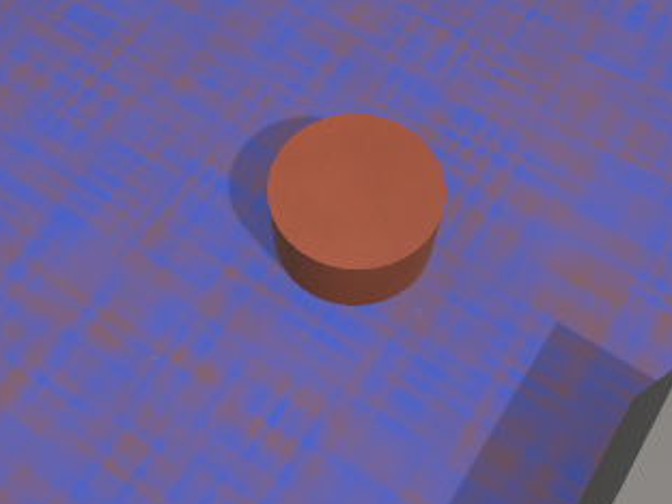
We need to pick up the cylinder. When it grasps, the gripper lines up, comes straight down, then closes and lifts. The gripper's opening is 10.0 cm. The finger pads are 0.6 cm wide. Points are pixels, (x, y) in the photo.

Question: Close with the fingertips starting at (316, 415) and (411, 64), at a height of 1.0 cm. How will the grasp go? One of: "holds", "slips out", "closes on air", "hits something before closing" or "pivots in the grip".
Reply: holds
